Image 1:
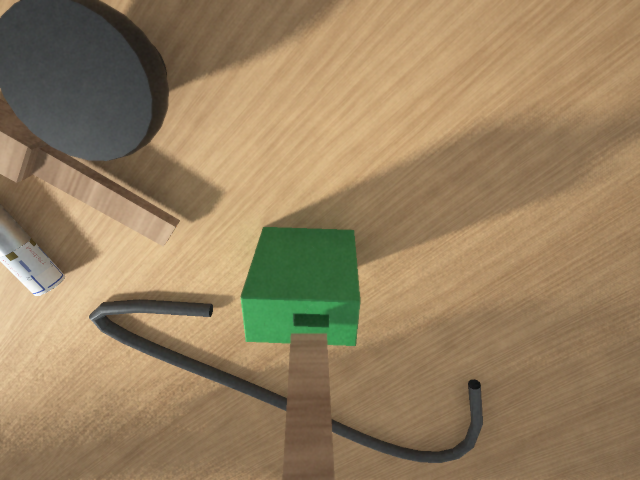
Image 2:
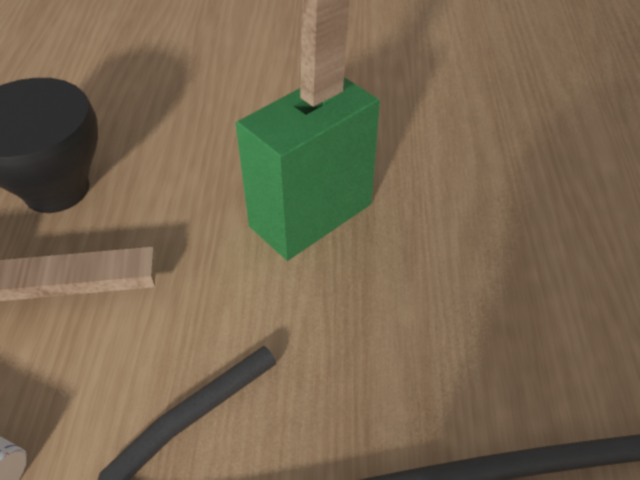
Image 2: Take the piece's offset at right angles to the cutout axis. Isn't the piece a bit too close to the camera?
Yes
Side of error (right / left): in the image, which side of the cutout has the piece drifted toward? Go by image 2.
Right
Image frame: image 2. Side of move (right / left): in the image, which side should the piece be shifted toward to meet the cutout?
Left
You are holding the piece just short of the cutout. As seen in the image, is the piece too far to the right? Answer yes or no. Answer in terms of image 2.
Yes
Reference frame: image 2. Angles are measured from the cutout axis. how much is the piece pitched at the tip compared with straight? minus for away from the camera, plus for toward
+2°
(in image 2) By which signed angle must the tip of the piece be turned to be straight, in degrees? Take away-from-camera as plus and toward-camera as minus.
+2°
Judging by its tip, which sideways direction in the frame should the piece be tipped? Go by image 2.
Right
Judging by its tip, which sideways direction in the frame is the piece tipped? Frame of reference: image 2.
Left
